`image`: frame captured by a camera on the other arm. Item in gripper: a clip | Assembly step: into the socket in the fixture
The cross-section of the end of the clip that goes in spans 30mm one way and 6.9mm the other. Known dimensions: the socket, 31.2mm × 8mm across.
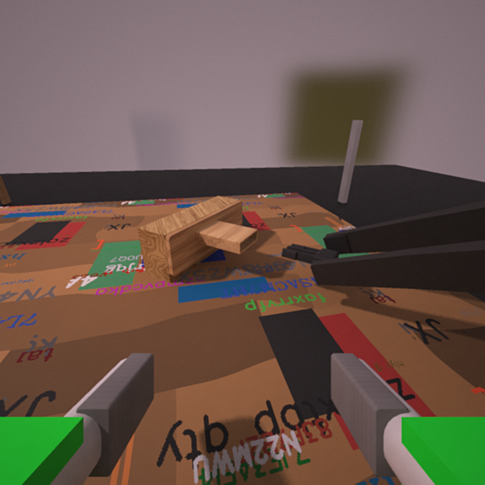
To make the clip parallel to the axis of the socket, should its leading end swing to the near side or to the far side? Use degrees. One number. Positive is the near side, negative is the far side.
0
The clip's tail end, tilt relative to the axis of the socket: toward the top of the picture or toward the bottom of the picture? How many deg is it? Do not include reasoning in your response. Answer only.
0°
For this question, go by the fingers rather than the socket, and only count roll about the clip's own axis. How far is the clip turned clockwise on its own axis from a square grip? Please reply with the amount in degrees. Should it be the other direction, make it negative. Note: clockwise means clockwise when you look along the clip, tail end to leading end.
22
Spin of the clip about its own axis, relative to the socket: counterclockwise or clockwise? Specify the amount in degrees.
clockwise, 14°
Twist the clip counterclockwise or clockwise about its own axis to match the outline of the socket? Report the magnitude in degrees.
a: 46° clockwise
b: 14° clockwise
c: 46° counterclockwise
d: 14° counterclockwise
d
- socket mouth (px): (249, 241)
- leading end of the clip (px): (287, 249)
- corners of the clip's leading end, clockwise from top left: (282, 248), (292, 243), (291, 250), (281, 256)
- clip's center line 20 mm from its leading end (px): (310, 255)
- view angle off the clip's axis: 75°
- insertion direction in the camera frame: [-0.88, -0.22, 0.43]
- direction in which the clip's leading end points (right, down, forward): [-0.88, -0.21, 0.43]
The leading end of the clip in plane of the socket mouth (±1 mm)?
no
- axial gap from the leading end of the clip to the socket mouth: 34.4 mm
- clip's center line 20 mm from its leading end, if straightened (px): (310, 255)
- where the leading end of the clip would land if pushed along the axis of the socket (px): (251, 240)
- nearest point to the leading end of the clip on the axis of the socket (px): (285, 250)
